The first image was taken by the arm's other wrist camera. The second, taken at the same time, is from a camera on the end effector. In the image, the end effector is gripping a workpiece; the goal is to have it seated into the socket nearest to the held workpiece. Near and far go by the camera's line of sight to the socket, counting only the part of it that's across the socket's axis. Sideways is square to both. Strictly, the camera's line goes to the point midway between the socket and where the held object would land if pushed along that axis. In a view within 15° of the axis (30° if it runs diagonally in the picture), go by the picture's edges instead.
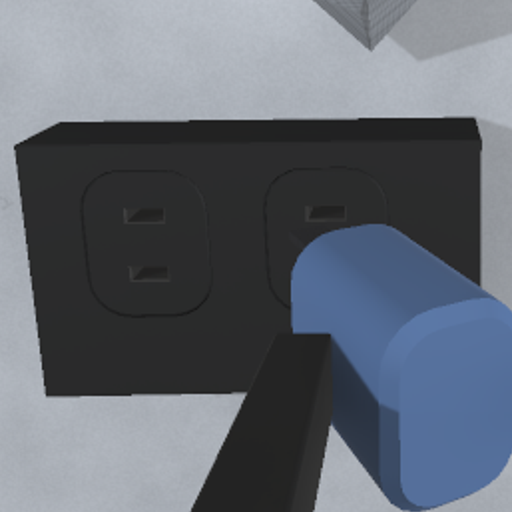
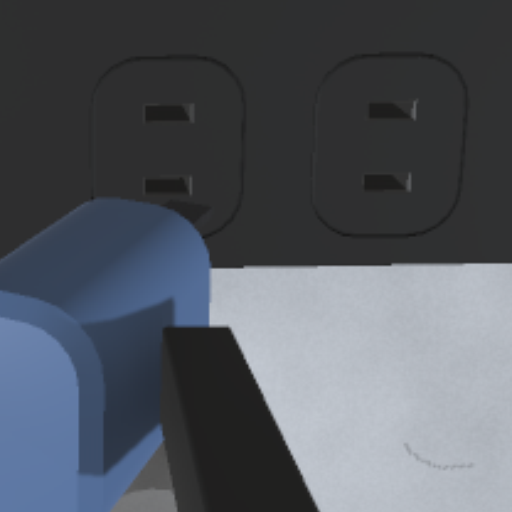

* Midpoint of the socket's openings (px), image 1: [327, 242]
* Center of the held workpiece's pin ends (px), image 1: [307, 265]
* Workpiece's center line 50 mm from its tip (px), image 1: [450, 403]
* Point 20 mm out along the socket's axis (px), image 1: [315, 280]
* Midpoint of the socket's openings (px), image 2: [167, 150]
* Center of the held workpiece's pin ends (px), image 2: [190, 249]
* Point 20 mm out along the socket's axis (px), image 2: [183, 189]
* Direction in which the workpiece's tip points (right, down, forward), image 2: [0.45, -0.19, 0.87]
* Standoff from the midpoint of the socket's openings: 27.9 mm
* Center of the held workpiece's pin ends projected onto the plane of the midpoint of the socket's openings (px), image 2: [168, 185]
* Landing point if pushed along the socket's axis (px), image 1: [325, 213]
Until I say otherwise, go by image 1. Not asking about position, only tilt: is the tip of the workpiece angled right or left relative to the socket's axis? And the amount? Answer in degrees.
Left, 27 deg
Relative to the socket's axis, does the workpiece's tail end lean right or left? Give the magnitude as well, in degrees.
Right, 27 deg
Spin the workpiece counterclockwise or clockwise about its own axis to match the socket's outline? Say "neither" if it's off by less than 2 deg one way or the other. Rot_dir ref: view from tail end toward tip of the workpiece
neither
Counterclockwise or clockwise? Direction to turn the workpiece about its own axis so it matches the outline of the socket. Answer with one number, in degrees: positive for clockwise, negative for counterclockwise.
-1
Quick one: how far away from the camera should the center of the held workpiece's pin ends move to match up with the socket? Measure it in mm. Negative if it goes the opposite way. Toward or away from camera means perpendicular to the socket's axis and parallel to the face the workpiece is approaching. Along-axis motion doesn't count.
5.8
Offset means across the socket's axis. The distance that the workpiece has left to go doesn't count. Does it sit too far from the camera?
No.
